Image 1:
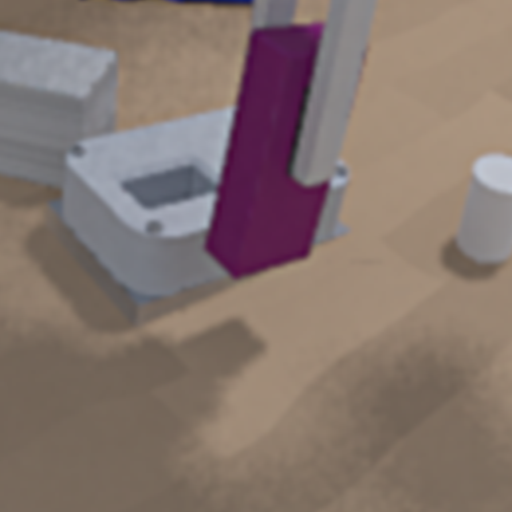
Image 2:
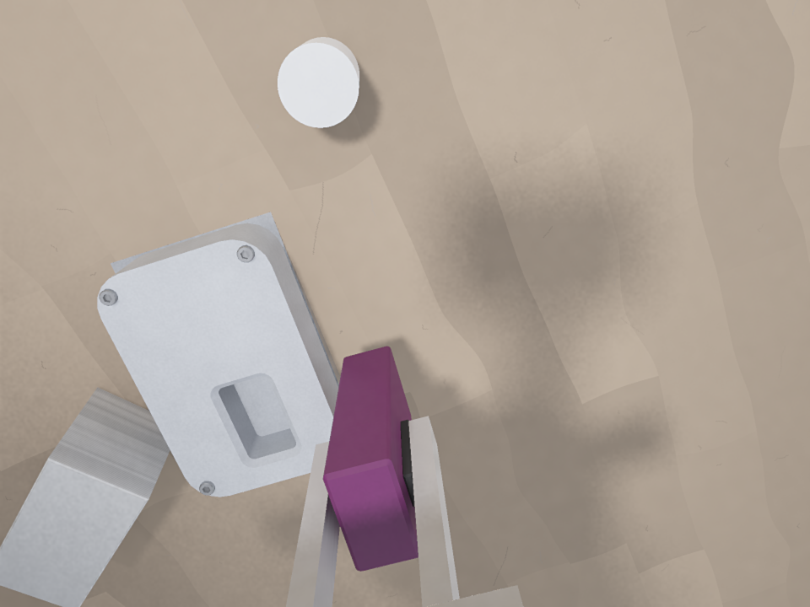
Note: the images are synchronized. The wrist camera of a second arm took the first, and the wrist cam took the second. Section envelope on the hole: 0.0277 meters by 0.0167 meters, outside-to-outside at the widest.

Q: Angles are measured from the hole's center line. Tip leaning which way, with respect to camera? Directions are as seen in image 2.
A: Away from the camera.
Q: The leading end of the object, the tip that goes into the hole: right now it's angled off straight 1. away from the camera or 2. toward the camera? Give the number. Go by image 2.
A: 1
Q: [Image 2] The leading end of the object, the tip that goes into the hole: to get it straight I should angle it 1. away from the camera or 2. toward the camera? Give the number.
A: 2
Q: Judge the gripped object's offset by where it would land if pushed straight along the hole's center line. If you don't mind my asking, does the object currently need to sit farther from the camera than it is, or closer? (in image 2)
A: farther
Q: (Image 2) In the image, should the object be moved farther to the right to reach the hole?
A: No
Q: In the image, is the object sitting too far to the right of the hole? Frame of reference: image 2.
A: Yes
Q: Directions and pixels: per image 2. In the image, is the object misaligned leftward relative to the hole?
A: No
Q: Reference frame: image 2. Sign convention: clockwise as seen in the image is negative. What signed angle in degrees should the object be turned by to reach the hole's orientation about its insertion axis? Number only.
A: 2
